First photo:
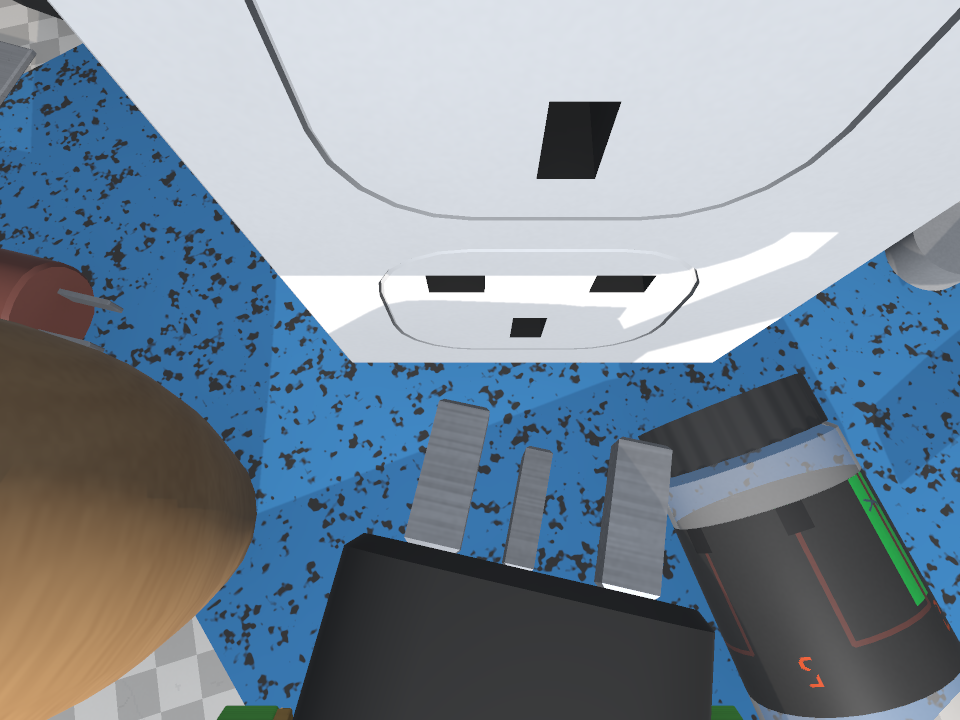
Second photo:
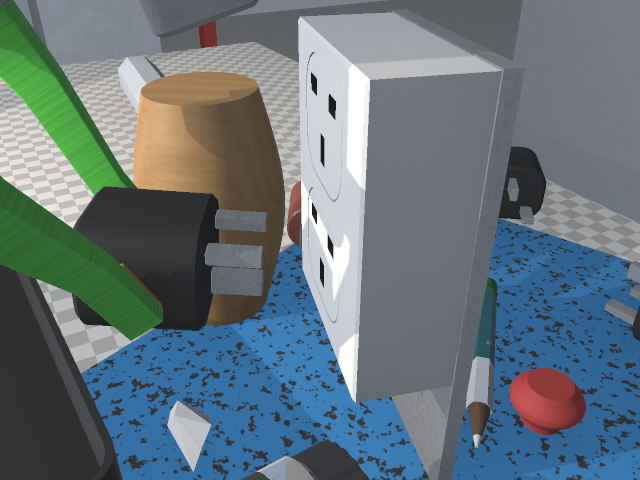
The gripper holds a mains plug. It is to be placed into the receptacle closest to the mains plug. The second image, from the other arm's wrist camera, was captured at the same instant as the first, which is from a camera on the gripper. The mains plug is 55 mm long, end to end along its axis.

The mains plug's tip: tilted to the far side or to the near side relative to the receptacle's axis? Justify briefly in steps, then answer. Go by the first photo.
If it were straight, the mains plug would be seen about 83° from end-on
It's seen about 76° from end-on
Its back end leans 83 - 76 = 7° to the near side, so its tip points to the far side
So: Far side

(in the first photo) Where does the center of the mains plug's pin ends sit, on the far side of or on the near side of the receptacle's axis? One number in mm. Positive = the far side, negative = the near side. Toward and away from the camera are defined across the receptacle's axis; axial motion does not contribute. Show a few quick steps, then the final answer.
The first photo: tip at (543, 441), receptacle at (531, 311)
The second photo: tip at (264, 264), receptacle at (322, 254)
Let g be the gap along the axis, d the offset away from the first photo's camera, and s the offset to the right in the first photo
s ≈ 1.0 mm
In the first photo it looks 18.4 mm out along the axis: 0.93 g + 0.37 d = 18.4
In the second photo it looks 0.9 mm across the axis (down is positive): 0.89 d + 0.45 s = 0.9
Solving: g = 19.6 mm, d = 0.5 mm
So: 0.5

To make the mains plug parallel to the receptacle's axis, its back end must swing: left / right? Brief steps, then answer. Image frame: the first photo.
Tip at (543, 441)
30 mm back along its center line: (500, 683)
If it were straight, that would be at (551, 684)
The difference has a component of 49.7 px left
At about 8.22 px/mm, that's 49.7 / 8.22 = 6.0 mm
Its back end leans asin(6.0 / 30) = 12° that way, so its tip points right
So: Right

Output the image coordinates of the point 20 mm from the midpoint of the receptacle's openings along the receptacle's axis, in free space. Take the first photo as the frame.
(535, 444)

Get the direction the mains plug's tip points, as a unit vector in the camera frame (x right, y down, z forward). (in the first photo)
[0.21, -0.91, 0.36]

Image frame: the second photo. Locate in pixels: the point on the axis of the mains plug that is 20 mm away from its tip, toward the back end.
(202, 260)

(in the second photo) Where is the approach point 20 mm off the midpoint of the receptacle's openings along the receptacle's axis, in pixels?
(262, 261)

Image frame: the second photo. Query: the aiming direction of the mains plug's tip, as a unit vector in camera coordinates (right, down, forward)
[1.00, 0.07, 0.06]

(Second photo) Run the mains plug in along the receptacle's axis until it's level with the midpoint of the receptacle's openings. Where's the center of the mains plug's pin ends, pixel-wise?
(322, 256)

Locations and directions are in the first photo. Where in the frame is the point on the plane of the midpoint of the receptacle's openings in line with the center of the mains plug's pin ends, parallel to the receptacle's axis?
(538, 311)

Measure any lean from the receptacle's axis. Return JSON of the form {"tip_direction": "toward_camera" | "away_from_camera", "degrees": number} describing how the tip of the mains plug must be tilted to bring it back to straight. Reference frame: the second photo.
{"tip_direction": "away_from_camera", "degrees": 8}

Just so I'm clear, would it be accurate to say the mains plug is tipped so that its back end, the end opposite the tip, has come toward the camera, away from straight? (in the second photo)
No
